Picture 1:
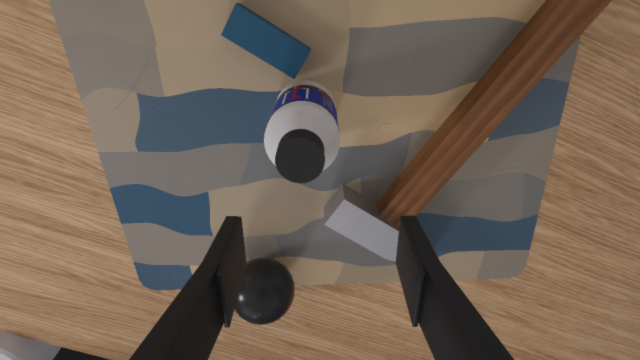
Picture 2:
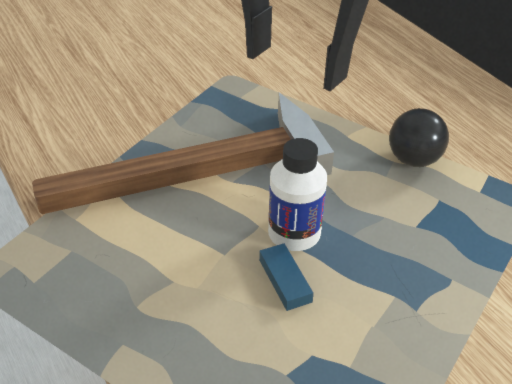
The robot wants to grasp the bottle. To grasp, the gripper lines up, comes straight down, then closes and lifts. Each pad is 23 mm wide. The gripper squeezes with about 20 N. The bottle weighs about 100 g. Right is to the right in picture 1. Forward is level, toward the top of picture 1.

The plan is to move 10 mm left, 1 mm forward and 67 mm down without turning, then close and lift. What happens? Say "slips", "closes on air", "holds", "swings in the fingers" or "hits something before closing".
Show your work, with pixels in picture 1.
Open fingertips: (247, 167) and (358, 167)
Their height above the table: 99 mm
Way in: clear.
Between the pads: nothing. They close 3 mm short of it.
Answer: closes on air

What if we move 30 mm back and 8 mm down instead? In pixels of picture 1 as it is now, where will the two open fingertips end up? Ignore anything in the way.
(253, 283) and (388, 283)

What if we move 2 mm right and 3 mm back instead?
(250, 245) and (402, 244)

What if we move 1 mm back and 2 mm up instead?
(243, 246) and (398, 245)

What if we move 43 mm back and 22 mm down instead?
(259, 284) and (382, 284)
